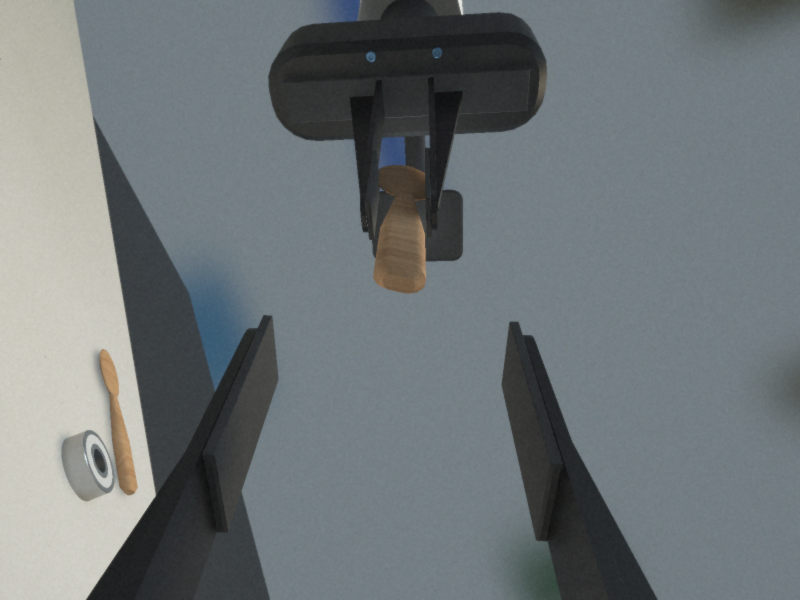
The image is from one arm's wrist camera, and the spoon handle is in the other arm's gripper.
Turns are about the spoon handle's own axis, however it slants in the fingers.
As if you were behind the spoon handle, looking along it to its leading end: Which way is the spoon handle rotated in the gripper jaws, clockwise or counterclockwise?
Counterclockwise

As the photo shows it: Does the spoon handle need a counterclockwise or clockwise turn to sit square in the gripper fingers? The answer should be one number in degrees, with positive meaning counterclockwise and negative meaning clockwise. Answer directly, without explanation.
16
